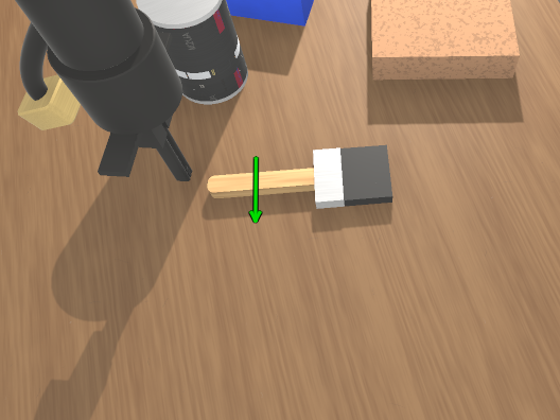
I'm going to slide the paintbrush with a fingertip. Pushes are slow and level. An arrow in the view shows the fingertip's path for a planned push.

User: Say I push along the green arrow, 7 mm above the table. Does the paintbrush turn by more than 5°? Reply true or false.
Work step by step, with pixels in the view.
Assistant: The push goes from (256, 158) to (255, 220).
In the view, it goes mostly down.
The center of mass is at (321, 178).
The push's line passes left of the center of mass.
Pushing down, left of the center of mass, turns it counterclockwise.
Answer: true
